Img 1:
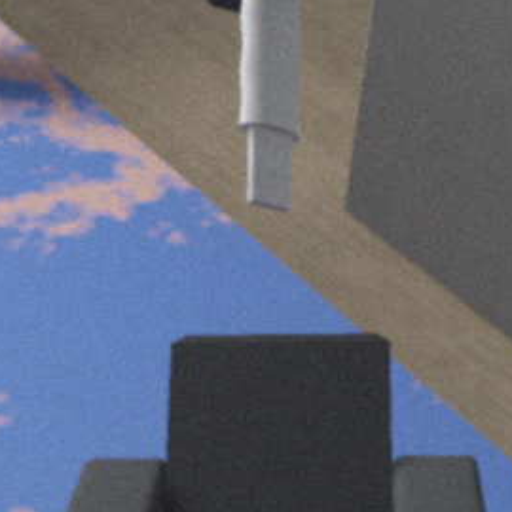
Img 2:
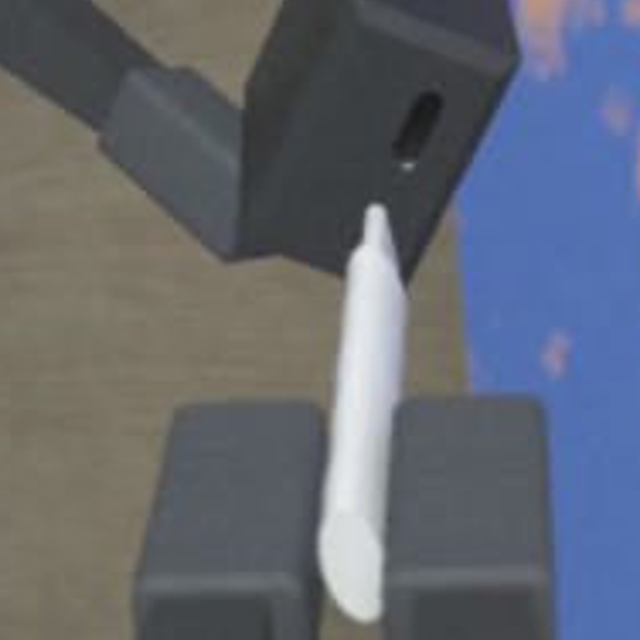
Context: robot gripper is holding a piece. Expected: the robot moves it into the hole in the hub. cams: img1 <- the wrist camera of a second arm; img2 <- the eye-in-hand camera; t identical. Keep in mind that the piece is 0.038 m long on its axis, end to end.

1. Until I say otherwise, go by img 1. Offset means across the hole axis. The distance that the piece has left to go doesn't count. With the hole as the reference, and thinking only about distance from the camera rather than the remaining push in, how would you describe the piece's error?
Closer to the camera than the target
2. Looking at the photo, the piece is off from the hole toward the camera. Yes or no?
Yes
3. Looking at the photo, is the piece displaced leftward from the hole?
No
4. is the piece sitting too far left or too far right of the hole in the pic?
too far right
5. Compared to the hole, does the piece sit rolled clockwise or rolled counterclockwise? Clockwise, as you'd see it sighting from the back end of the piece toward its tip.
Counterclockwise
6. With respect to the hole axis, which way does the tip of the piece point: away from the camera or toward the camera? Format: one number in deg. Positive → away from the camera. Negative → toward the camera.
4
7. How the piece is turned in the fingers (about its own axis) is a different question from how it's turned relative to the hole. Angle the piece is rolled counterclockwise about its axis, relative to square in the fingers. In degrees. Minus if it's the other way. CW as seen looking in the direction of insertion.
9
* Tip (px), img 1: (269, 206)
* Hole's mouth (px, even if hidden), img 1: (254, 358)
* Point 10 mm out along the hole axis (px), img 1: (256, 272)
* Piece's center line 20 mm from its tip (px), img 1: (271, 40)
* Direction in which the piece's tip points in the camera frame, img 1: [0.01, 0.97, -0.25]
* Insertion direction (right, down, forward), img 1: [0.01, 0.95, -0.33]
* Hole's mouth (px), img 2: (418, 130)
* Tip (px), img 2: (382, 238)
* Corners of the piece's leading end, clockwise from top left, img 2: (364, 206), (383, 202), (399, 270), (381, 274)
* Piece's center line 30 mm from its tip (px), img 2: (361, 477)
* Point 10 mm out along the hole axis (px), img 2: (425, 190)
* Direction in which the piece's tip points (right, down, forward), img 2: [0.01, -0.43, 0.90]
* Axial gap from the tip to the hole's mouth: 16.5 mm
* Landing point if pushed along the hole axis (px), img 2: (374, 133)
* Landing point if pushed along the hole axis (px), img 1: (266, 349)
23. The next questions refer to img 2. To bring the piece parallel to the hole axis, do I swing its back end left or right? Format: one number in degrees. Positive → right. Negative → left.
4
